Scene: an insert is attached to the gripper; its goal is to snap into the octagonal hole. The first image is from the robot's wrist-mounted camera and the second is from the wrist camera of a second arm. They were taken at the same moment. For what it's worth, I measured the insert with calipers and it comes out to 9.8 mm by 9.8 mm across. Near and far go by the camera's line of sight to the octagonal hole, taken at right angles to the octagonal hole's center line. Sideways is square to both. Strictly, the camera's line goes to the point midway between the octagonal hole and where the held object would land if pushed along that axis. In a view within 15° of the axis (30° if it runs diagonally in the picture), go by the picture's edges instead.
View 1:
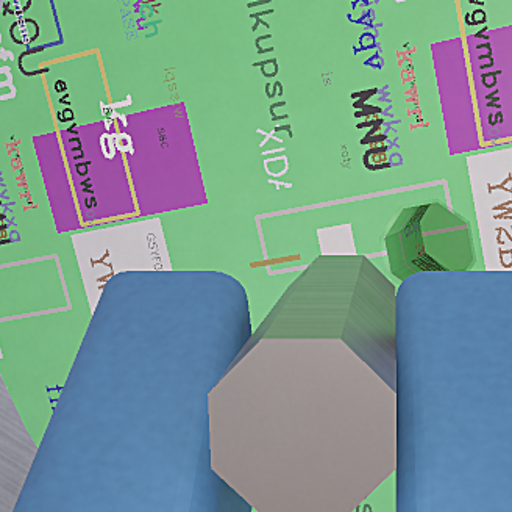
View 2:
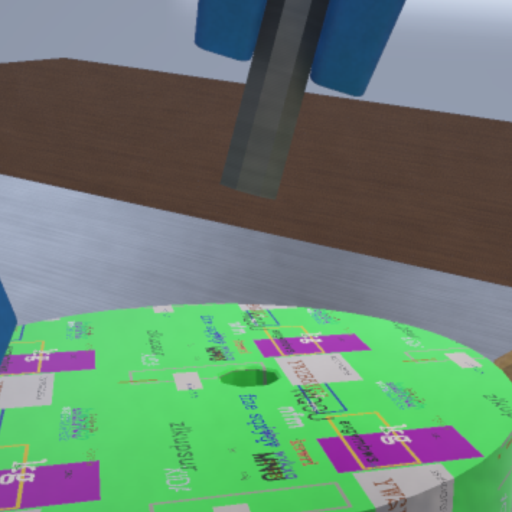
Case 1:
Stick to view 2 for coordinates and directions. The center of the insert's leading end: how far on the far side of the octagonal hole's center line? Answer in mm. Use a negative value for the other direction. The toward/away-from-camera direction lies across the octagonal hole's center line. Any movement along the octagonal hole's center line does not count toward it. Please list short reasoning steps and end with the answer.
View 2: tip at (248, 191), octagonal hole at (249, 376)
View 1: tip at (342, 308), octagonal hole at (427, 249)
Let g be the gap along the axis, d the offset away from view 2's camera, and s the offset to the right in view 2
s ≈ 0.2 mm
In view 2 it looks 32.0 mm out along the axis: 0.95 g + 0.33 d = 32.0
In view 1 it looks 0.8 mm across the axis (down is positive): -0.87 d + 0.49 s = 0.8
Solving: g = 34.0 mm, d = -0.8 mm
Final answer: -0.8
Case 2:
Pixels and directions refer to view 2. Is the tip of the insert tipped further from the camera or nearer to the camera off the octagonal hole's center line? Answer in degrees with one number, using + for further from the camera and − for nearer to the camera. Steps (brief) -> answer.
If it were straight, the insert would be seen about 83° from end-on
It's seen about 86° from end-on
Its tail end leans 86 - 83 = 3° further from the camera, so its tip points nearer to the camera
Final answer: -3
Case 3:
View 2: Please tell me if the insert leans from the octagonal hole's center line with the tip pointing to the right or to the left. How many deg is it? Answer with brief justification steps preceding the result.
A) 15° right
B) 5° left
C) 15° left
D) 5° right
Tip at (248, 191)
30 mm back along its center line: (293, 17)
If it were straight, that would be at (246, 8)
The difference has a component of 48.1 px to the right
At about 6.07 px/mm, that's 48.1 / 6.07 = 7.9 mm
Its tail end leans asin(7.9 / 30) = 15° that way, so its tip points to the left
Final answer: C
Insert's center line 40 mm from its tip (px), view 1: (308, 414)
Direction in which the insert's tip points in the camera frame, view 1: [0.00, -0.25, 0.97]
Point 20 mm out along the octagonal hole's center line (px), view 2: (248, 270)
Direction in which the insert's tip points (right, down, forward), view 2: [-0.28, 0.94, 0.18]
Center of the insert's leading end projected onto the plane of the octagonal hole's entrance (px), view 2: (250, 377)
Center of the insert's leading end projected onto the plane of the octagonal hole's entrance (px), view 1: (428, 255)
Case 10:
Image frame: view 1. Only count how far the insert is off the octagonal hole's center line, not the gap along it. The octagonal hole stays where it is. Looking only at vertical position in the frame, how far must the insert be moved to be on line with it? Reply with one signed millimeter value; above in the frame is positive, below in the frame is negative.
+0.8 mm
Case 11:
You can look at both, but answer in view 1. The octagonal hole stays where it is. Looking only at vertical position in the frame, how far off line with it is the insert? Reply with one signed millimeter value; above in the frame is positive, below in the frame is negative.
-0.8 mm
